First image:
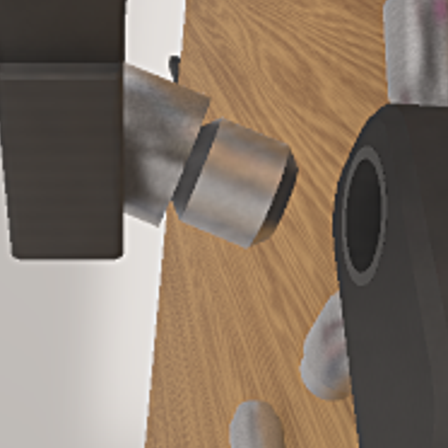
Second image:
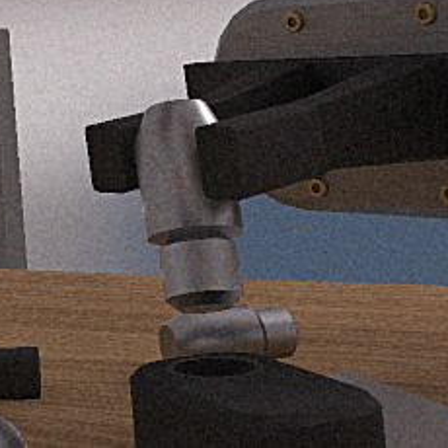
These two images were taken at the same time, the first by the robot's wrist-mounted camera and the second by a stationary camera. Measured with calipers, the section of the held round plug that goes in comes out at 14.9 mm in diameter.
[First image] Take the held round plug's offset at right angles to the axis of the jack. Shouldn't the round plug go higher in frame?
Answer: No
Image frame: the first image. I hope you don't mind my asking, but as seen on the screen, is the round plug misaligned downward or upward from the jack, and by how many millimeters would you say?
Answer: Upward, 1.0 mm
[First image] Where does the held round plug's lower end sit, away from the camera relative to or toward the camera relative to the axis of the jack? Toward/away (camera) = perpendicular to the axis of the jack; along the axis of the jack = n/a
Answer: Away
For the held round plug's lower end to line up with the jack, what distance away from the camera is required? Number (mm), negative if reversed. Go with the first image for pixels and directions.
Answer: -0.6
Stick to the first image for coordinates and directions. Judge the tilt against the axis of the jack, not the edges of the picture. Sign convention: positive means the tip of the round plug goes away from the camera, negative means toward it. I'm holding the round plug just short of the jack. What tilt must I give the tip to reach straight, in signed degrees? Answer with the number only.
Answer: 5
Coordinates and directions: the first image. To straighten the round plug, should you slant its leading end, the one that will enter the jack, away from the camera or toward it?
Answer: away
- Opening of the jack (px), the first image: (362, 215)
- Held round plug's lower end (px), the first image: (282, 203)
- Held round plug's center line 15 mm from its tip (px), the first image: (178, 159)
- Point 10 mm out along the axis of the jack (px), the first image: (288, 211)
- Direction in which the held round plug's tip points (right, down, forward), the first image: [0.92, 0.38, -0.05]
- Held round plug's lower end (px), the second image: (206, 308)
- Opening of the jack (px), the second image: (214, 367)
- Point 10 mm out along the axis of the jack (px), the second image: (209, 313)
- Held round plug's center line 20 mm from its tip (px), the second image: (190, 205)
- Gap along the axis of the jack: 10.7 mm
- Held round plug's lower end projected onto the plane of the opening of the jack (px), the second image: (211, 366)
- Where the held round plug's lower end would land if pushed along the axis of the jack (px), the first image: (361, 208)
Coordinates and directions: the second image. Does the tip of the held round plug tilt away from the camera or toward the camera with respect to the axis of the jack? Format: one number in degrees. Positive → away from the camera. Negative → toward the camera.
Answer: -19
